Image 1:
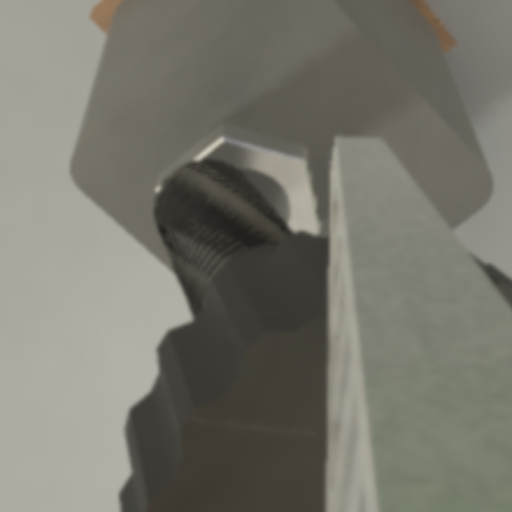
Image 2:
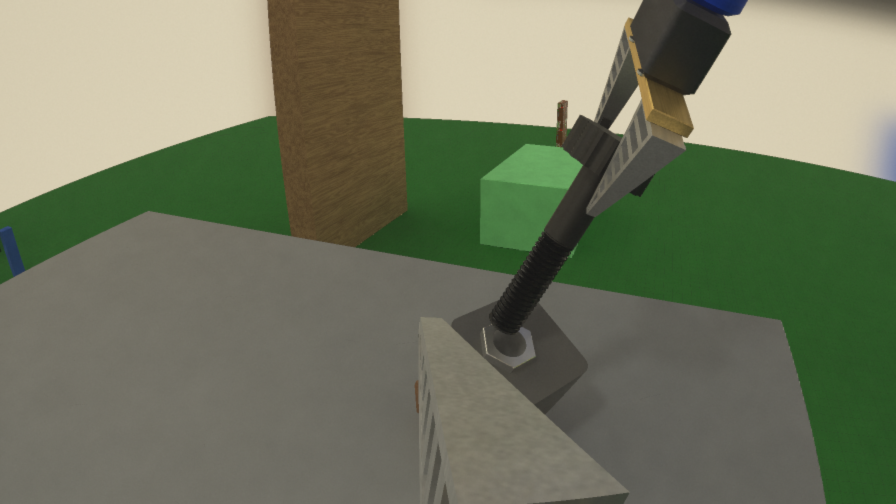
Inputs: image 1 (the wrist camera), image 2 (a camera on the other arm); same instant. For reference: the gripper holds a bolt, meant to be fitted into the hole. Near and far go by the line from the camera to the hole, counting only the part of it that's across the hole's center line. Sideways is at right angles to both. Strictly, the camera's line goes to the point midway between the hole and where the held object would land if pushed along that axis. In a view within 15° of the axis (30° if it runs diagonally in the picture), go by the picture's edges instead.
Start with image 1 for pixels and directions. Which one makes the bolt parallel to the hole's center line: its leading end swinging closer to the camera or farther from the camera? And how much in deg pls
Closer, 19.2°
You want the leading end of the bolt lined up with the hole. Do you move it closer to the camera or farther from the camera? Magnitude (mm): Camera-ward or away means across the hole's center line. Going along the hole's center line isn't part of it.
Farther, 5.9 mm
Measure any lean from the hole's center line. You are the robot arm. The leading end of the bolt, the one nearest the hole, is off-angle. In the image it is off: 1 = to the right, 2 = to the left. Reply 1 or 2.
2
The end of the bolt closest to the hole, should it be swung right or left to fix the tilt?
It should be swung right.
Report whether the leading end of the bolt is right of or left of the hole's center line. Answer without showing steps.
Left
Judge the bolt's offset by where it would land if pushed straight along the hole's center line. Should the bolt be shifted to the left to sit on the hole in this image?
No
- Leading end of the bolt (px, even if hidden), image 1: (204, 206)
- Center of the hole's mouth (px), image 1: (239, 212)
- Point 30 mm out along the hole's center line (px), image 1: (238, 307)
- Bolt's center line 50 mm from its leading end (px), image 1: (253, 286)
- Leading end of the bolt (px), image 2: (502, 324)
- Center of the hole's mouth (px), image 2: (509, 341)
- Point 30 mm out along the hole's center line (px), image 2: (528, 311)
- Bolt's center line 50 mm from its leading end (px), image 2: (548, 255)
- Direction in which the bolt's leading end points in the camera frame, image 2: [-0.44, 0.80, 0.41]
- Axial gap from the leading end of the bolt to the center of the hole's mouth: 6.8 mm
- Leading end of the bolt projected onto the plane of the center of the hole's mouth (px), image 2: (499, 330)
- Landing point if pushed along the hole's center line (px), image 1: (205, 187)
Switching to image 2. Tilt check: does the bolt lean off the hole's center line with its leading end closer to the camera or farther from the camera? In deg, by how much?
Closer, 21.4°
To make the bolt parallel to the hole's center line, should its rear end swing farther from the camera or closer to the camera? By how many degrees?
Closer, 21.4°
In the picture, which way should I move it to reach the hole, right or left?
right
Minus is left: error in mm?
-8.7 mm
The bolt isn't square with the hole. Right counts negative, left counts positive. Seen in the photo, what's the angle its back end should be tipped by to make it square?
2.6°
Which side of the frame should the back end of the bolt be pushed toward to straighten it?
Left
